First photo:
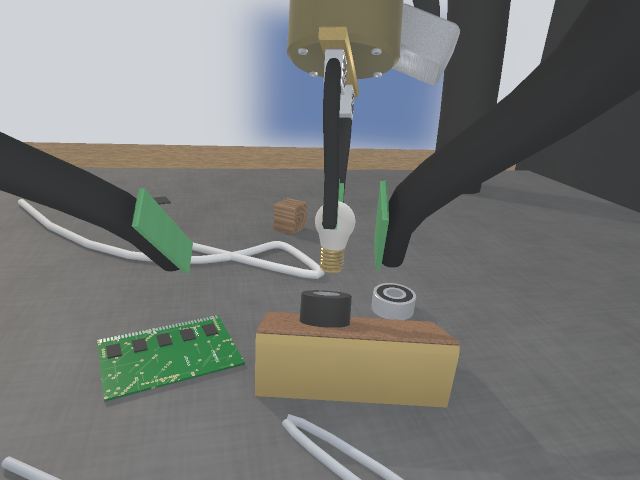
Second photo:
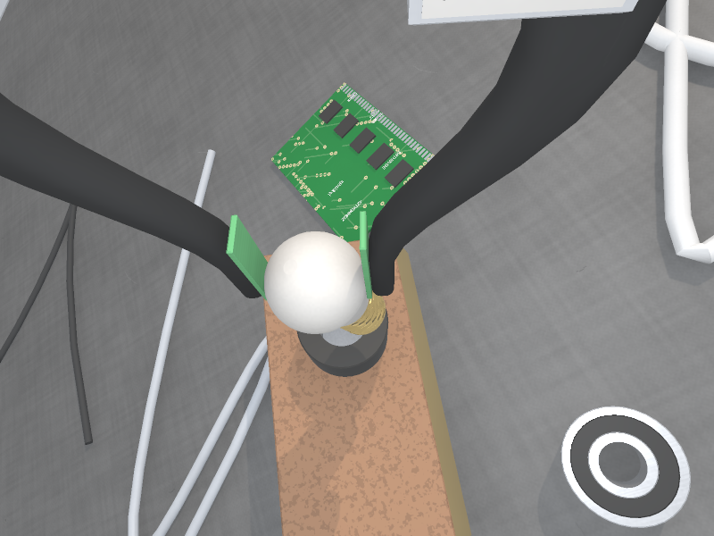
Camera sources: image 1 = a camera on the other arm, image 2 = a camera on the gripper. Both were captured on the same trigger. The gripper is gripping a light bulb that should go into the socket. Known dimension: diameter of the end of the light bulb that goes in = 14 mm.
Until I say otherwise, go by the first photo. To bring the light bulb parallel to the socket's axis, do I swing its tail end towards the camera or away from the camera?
away
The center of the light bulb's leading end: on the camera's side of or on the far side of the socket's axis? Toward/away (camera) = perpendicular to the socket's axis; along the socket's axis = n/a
far side
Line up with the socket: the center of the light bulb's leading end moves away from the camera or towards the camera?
towards
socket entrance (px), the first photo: (326, 293)
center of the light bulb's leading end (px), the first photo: (331, 268)
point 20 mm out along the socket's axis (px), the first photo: (328, 258)
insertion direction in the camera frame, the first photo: [-0.07, 1.00, 0.01]
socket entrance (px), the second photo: (342, 321)
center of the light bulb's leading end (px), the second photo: (363, 311)
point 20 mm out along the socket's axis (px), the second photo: (336, 301)
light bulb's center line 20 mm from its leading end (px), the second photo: (332, 292)
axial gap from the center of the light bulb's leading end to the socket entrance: 13.9 mm
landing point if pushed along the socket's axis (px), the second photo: (364, 324)
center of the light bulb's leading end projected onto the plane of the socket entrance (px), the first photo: (329, 292)
